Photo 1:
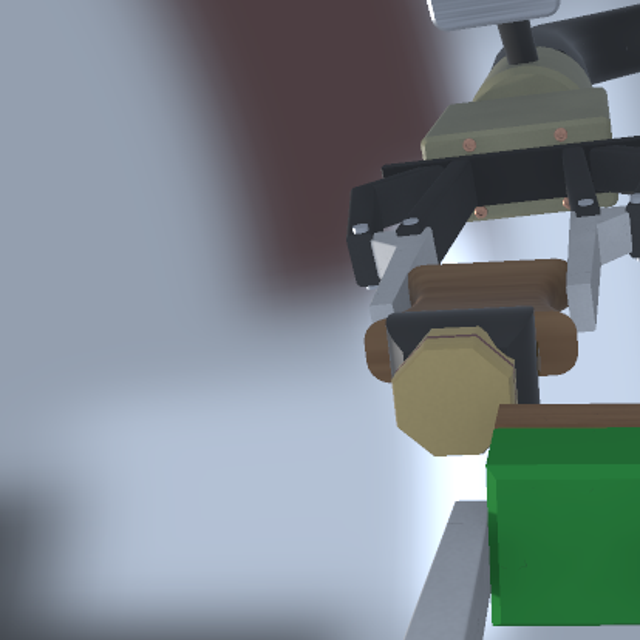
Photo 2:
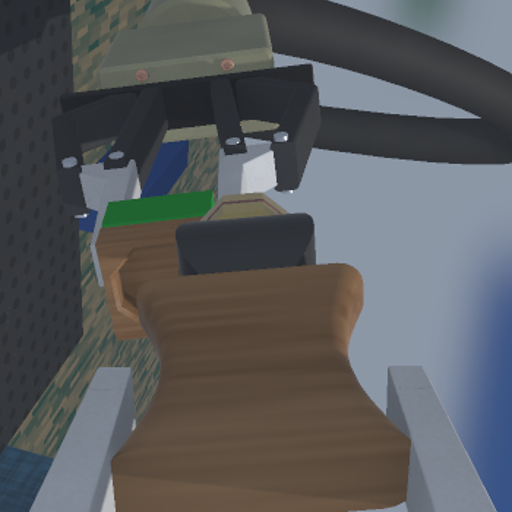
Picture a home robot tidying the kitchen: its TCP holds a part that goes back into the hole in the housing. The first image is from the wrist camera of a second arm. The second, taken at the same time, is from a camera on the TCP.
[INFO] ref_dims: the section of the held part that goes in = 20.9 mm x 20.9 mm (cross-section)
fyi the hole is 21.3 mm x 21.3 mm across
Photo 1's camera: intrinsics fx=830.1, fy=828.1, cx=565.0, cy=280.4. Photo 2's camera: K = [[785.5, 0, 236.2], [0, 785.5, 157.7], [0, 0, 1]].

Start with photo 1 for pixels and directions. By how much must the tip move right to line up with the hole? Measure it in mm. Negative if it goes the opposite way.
23.6

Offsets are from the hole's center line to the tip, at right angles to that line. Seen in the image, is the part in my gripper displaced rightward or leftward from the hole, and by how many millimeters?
Leftward, 23.6 mm

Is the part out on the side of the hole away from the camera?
No

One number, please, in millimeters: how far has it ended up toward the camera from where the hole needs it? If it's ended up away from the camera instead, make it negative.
+9.1 mm

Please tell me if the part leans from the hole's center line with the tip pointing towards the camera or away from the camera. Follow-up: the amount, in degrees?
away, 1 degree

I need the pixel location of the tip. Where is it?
(452, 403)

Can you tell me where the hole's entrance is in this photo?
(579, 475)

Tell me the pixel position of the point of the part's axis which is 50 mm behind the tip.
(481, 316)

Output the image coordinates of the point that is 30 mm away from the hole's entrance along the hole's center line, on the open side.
(578, 407)

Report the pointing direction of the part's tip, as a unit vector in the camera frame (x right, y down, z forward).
[0.00, 0.26, -0.97]

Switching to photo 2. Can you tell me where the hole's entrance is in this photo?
(161, 287)

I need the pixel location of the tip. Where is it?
(246, 233)

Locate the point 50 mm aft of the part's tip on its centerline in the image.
(254, 371)

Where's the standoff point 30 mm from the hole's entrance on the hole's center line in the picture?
(150, 368)

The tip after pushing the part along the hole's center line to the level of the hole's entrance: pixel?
(246, 229)

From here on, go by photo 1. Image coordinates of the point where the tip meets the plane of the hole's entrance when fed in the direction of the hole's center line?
(451, 407)
